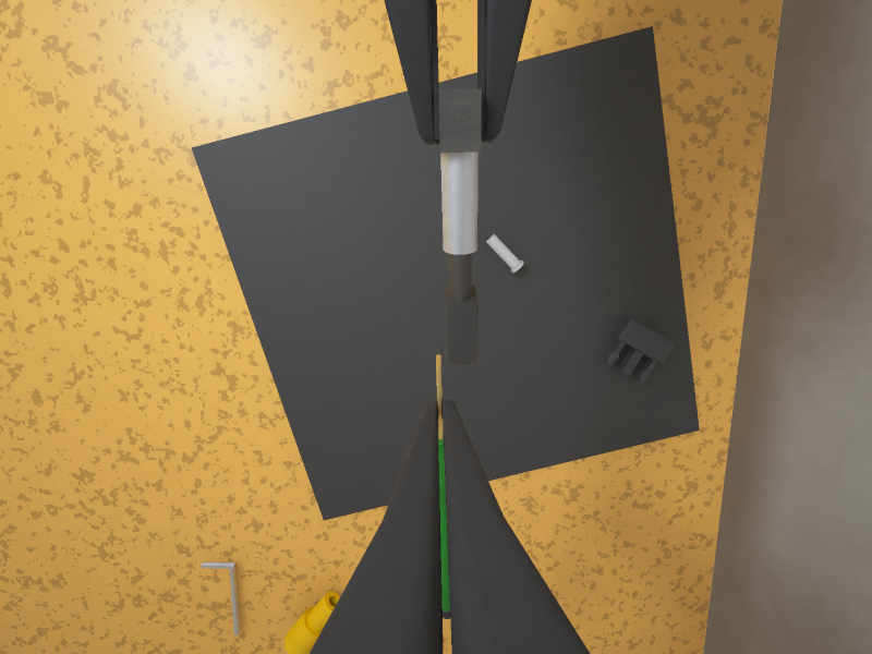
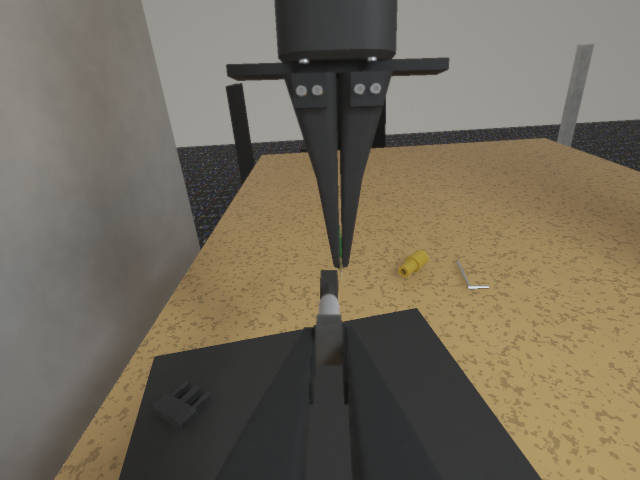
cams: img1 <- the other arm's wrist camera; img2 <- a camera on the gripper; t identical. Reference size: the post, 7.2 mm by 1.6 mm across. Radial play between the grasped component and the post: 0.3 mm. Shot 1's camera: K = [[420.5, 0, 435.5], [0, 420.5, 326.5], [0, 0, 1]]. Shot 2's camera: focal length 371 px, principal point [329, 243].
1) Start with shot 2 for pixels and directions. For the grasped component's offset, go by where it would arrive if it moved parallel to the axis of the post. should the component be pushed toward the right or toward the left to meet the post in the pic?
toward the right
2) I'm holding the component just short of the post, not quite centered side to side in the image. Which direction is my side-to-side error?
Leftward.
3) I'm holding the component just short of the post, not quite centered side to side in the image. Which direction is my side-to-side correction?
Rightward.
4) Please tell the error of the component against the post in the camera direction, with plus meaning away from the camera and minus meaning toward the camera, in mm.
+1.9 mm
